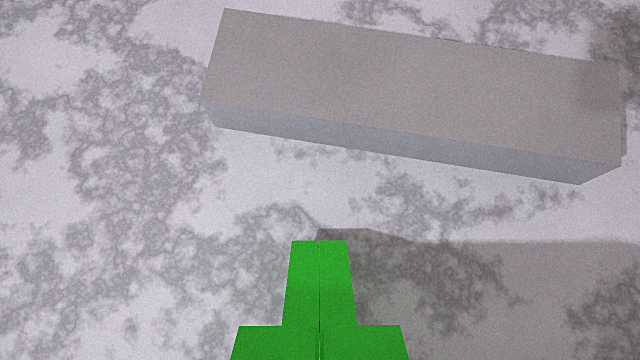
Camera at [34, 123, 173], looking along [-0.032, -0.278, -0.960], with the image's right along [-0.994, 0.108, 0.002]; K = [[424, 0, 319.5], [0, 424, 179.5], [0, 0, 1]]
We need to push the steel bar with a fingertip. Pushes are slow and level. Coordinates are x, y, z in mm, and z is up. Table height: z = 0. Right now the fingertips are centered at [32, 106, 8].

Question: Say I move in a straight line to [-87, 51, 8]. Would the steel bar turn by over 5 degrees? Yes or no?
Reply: Yes

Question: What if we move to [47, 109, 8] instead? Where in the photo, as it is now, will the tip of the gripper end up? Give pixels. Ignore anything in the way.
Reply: [280, 271]

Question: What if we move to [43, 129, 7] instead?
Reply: [295, 322]
